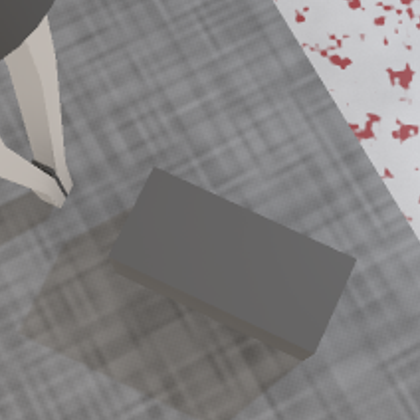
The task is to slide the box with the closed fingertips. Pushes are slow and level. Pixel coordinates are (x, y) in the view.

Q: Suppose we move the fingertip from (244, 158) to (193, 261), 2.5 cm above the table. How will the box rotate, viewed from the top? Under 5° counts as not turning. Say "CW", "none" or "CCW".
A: CCW
